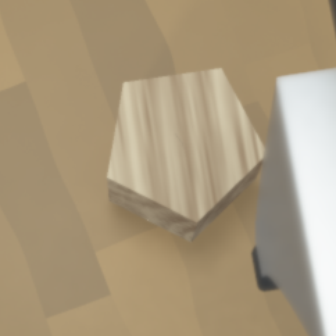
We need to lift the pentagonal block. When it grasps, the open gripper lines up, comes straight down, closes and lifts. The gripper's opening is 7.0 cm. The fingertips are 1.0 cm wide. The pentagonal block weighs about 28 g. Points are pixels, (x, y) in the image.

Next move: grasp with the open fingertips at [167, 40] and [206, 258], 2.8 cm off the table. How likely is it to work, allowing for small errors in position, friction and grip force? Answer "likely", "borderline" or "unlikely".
borderline
